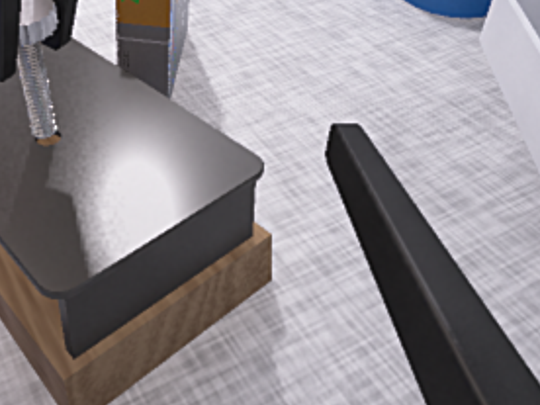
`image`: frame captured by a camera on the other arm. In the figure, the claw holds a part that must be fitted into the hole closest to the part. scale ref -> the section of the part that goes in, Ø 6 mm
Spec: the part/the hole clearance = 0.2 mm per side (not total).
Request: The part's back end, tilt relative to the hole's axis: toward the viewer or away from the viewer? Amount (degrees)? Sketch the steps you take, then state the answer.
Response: If it were straight, the part would be seen about 54° from end-on
It's seen about 49° from end-on
Its back end leans 54 - 49 = 5° toward the viewer, so its tip points away from the viewer
So: toward, 5°
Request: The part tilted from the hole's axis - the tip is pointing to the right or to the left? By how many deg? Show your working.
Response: Tip at [44, 130]
30 mm back along its center line: [24, 27]
If it were straight, that would be at [28, 20]
The difference has a component of 4.8 px to the left
At about 4.65 px/mm, that's 4.8 / 4.65 = 1.0 mm
Its back end leans asin(1.0 / 30) = 2° that way, so its tip points to the right
So: right, 2°
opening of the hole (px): [48, 137]
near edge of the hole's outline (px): [49, 145]
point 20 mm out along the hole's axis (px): [38, 66]
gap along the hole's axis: 1.6 mm
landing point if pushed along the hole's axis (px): [45, 136]
